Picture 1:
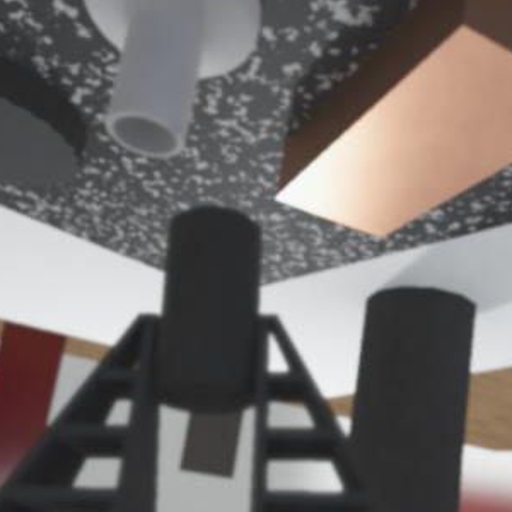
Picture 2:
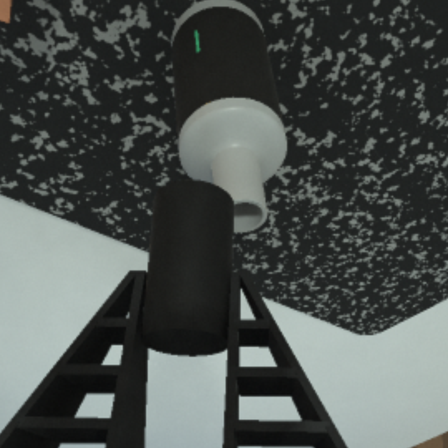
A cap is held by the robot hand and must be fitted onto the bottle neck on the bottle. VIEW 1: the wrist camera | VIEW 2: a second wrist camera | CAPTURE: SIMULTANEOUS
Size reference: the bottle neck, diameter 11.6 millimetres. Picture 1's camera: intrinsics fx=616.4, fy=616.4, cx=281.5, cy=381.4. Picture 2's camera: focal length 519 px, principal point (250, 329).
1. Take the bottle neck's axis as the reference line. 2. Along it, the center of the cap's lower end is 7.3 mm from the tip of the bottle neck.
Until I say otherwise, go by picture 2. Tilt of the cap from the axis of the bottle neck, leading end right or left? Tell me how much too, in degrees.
Right, 8 degrees
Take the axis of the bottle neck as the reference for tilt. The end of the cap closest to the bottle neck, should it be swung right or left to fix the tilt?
It should be swung left.
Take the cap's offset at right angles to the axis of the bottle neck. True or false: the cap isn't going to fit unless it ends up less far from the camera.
False
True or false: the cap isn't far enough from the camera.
True
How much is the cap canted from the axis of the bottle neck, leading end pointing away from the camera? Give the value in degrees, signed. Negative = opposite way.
-9
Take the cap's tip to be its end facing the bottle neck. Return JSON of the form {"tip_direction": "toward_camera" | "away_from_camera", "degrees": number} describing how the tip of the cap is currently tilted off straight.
{"tip_direction": "toward_camera", "degrees": 9}
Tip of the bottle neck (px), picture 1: (145, 136)
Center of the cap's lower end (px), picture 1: (215, 233)
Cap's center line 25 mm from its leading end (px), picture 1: (207, 373)
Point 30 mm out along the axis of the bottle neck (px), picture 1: (103, 330)
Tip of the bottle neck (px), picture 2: (242, 217)
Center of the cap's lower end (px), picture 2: (194, 202)
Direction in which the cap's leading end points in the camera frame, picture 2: [0.02, -0.94, 0.34]
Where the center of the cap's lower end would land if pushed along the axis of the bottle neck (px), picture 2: (192, 175)
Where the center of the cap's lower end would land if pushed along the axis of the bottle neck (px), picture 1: (223, 192)
